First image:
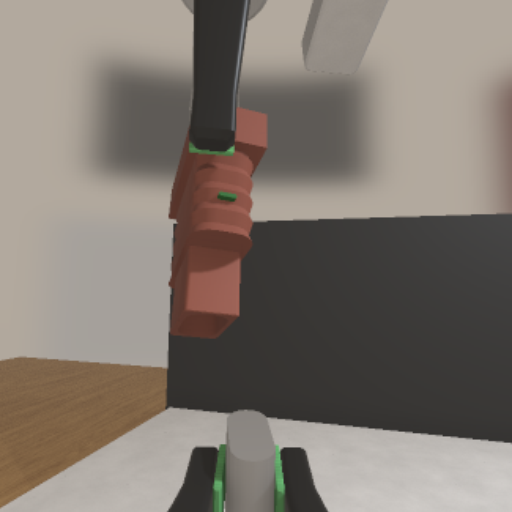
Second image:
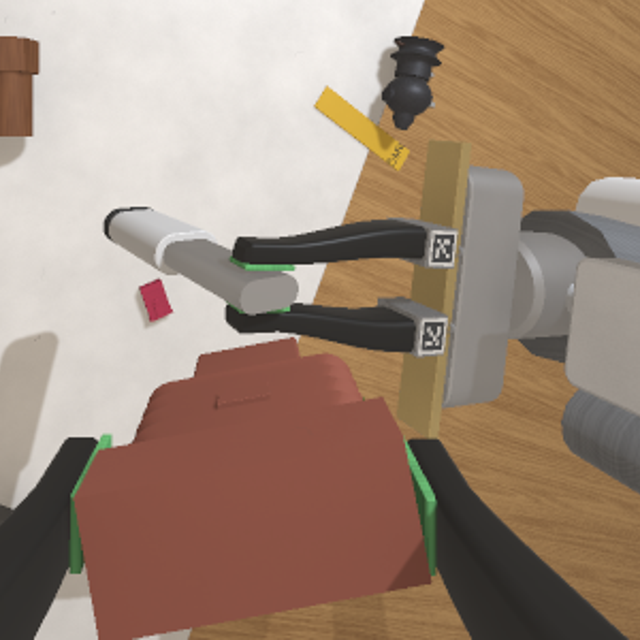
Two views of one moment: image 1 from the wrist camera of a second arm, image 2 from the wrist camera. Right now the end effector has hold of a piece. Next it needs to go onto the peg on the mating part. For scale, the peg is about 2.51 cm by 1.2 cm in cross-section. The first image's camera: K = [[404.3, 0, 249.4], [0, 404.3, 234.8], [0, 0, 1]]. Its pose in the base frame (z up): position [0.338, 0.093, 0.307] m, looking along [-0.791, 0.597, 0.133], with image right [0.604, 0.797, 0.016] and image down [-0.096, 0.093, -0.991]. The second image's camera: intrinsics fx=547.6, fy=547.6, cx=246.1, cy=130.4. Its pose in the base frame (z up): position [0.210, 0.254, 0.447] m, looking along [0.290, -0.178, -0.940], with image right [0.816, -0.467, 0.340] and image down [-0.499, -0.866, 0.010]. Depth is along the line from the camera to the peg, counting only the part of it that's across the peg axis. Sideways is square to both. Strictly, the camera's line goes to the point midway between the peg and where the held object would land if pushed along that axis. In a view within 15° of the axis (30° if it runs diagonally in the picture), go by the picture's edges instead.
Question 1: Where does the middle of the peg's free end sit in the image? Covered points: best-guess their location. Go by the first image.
[249, 432]

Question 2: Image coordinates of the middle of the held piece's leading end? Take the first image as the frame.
[201, 326]

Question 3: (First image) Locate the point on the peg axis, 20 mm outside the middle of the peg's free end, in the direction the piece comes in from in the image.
[251, 362]

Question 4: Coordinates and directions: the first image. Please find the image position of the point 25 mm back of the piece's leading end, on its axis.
[206, 256]

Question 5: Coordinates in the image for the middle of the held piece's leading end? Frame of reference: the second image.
[251, 373]

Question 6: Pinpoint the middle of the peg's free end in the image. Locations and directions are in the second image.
[270, 294]

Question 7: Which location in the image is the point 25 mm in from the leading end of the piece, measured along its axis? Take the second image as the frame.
[251, 414]

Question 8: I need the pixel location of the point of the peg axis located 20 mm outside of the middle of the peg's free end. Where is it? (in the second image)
[305, 311]

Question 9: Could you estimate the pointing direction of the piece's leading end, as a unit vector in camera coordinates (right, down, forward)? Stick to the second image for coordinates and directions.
[0.01, 0.03, 1.00]

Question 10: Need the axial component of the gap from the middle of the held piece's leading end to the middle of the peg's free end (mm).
24 mm

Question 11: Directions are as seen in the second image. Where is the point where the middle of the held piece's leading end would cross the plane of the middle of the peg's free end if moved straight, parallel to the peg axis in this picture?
[214, 344]

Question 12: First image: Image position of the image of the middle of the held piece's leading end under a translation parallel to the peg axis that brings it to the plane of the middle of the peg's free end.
[201, 396]

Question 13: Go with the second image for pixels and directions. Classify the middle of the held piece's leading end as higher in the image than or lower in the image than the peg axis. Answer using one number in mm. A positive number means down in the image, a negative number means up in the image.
24

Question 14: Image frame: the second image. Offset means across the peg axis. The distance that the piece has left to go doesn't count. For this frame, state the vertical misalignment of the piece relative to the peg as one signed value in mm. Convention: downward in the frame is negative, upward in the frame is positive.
-24 mm

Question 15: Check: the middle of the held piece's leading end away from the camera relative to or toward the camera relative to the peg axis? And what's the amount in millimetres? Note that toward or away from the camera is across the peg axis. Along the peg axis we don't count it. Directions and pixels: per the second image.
Toward, 11 mm

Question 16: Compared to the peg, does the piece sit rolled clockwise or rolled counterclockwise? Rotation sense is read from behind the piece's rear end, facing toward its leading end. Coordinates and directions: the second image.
Counterclockwise

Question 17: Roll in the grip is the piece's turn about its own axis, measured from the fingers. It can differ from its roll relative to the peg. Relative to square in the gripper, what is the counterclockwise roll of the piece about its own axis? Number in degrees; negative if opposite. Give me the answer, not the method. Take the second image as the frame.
11

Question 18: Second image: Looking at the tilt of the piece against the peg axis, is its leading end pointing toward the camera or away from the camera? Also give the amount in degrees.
Away, 29 deg

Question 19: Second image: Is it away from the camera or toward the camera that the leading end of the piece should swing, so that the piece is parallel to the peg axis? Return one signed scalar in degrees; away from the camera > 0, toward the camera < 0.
-29

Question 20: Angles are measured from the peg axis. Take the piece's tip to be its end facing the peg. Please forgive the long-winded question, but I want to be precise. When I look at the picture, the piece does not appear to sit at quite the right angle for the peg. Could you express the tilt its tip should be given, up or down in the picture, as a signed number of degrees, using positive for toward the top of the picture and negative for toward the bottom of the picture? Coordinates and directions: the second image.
-15°

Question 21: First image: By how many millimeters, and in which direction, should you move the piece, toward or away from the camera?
22 mm toward the camera

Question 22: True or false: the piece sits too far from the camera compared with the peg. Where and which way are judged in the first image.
True
